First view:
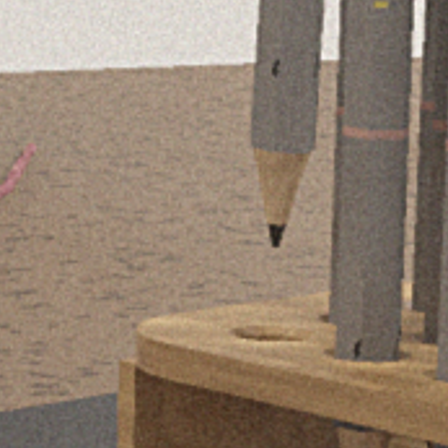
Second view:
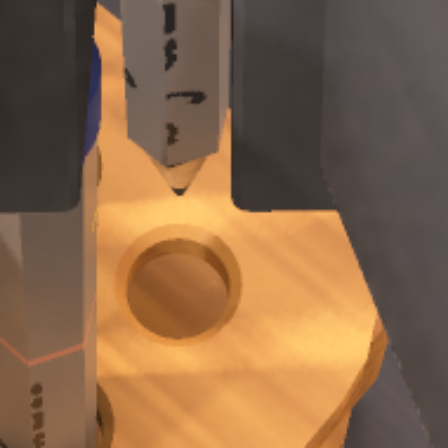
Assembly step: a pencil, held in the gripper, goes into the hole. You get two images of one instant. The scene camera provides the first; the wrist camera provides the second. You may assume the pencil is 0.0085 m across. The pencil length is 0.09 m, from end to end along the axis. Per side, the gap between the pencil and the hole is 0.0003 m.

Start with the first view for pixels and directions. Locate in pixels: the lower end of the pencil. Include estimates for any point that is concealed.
[275, 247]
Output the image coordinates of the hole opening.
[271, 333]
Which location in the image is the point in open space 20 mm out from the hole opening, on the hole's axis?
[276, 177]
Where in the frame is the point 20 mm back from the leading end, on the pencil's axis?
[286, 88]
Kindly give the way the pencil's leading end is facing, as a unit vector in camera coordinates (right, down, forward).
[-0.08, 0.95, 0.30]
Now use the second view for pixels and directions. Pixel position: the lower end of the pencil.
[179, 191]
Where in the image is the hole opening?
[178, 284]
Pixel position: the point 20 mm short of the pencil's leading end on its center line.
[177, 76]
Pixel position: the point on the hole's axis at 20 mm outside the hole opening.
[186, 191]
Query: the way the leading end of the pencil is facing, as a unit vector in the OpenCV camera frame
[-0.05, 0.62, 0.78]
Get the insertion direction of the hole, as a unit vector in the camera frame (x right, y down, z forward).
[-0.09, 0.58, 0.81]
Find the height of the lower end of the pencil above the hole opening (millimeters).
11.7
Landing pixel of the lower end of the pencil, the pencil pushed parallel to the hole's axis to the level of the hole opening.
[175, 244]
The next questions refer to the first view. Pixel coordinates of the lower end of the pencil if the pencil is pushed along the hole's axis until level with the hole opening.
[272, 338]
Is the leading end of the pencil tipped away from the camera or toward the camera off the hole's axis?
Away
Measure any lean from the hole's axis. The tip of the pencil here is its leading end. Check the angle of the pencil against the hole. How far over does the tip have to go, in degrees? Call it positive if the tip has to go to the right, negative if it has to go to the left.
+2°
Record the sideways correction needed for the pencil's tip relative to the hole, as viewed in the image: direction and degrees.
Right, 2°
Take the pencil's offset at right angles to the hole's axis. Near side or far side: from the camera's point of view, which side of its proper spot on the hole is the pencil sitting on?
Near side
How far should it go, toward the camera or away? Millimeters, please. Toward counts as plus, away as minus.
-3.6 mm
